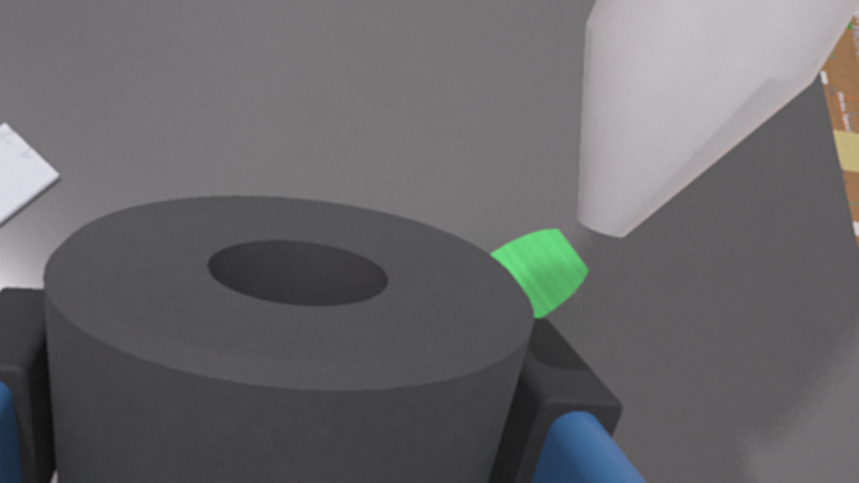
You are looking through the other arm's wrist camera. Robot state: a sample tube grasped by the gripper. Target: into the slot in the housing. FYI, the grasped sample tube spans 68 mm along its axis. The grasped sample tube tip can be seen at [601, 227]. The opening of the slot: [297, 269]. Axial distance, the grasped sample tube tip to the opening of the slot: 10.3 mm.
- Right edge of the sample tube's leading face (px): [624, 234]
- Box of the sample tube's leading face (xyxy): [577, 217, 624, 236]
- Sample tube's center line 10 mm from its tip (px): [653, 127]
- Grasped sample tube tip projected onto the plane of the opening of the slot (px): [571, 319]
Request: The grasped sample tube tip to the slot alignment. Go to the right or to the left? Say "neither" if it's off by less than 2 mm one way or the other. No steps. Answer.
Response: Left
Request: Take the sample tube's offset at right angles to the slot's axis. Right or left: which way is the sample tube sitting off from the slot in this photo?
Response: right
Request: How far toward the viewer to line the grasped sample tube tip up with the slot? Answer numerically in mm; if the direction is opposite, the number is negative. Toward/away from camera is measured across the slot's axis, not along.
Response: -1
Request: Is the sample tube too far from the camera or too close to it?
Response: Too close to the camera, by 1 mm.
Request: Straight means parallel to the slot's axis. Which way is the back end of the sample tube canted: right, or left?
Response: It's canted right.
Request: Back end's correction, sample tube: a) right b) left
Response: b
